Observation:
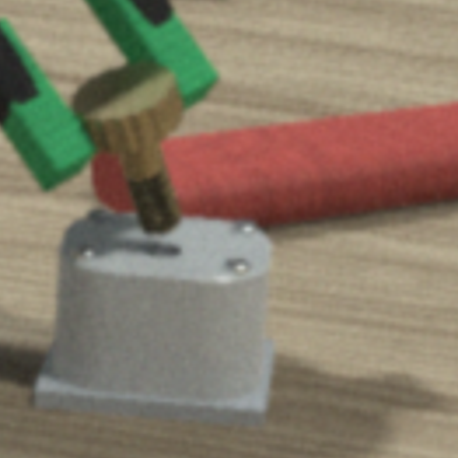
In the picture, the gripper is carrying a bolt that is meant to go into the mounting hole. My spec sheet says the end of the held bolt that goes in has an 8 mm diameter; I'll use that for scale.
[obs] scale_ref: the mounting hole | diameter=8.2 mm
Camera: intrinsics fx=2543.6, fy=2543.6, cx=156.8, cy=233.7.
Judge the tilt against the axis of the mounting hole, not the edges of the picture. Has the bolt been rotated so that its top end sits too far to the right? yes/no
no

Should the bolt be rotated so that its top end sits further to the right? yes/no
yes

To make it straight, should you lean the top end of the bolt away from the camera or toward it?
away
